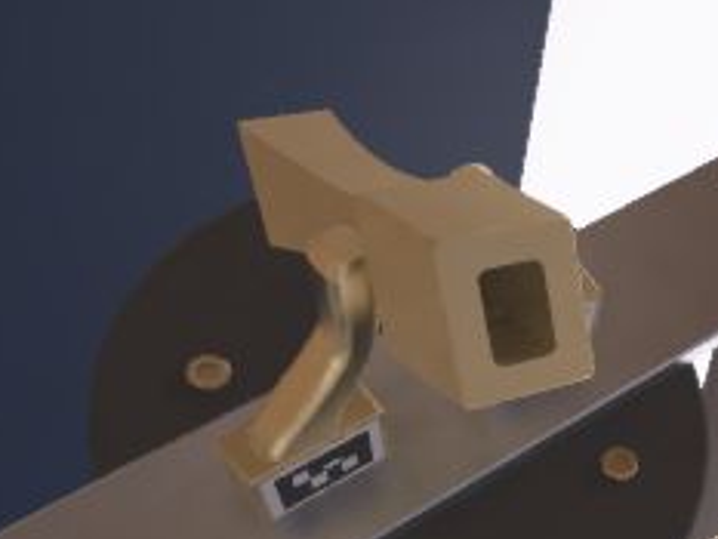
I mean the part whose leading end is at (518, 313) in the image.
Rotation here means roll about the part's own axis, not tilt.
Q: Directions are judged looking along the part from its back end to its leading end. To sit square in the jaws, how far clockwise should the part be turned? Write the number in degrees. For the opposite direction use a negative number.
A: +16
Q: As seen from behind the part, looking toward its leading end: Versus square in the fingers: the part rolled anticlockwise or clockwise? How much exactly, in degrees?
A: 16° anticlockwise
